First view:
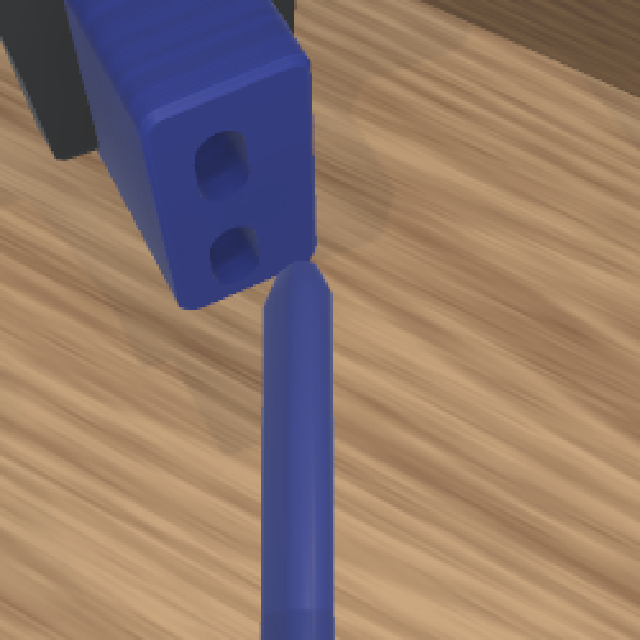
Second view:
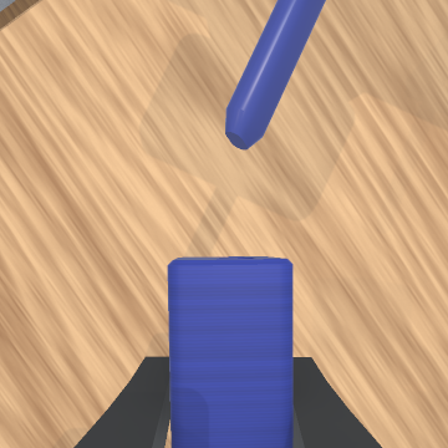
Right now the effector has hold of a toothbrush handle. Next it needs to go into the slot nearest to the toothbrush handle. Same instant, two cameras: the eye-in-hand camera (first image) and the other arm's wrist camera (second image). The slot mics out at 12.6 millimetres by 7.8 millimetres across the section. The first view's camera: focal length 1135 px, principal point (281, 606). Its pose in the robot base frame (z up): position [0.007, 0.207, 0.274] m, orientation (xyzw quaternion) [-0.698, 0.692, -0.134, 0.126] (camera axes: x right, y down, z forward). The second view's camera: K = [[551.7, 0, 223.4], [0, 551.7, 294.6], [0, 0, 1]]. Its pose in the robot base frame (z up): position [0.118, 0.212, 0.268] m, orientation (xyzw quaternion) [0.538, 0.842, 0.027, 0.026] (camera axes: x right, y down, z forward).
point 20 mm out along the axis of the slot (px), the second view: (236, 161)
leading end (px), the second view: (236, 141)
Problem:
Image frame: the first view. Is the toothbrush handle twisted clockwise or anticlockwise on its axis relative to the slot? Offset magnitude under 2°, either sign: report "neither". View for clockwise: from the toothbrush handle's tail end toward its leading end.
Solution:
clockwise
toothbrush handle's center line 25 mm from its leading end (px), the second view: (286, 33)
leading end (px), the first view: (296, 272)
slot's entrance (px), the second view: (237, 258)
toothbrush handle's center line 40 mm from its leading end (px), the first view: (296, 585)
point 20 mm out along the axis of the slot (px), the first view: (285, 276)
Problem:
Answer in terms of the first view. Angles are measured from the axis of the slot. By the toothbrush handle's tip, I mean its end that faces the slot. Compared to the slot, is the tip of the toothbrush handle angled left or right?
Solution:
Right.
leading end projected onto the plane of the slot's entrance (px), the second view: (237, 258)
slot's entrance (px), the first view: (222, 167)
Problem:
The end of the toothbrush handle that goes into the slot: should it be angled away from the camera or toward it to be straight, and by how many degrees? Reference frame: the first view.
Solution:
Away from the camera, 3°
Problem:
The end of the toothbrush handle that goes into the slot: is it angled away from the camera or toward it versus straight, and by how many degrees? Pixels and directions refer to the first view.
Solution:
Toward the camera, 3°
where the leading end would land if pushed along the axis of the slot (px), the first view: (220, 141)
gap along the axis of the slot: 23.3 mm
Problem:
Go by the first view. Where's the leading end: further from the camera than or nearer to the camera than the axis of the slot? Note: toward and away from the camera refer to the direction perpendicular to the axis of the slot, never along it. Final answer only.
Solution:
nearer
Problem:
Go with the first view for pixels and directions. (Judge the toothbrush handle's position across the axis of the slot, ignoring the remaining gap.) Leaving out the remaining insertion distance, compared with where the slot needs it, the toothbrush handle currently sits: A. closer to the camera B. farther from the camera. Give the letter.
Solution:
A
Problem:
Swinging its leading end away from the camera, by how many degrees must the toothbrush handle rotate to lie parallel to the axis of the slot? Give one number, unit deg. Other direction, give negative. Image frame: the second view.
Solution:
12
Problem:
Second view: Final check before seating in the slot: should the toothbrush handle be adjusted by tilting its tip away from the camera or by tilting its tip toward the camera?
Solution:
It should be adjusted by tilting its tip 12° away from the camera.
